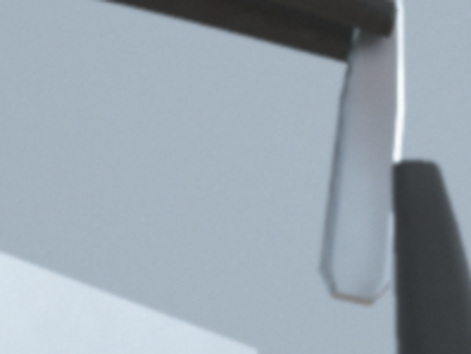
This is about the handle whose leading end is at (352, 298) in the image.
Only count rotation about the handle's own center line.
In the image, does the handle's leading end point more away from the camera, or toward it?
Toward
